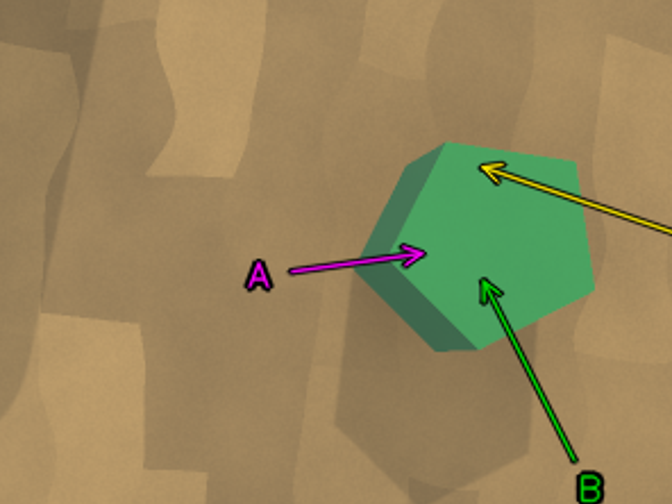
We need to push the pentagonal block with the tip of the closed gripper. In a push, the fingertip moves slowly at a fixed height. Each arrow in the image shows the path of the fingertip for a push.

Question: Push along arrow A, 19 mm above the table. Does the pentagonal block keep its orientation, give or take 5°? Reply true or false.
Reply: true
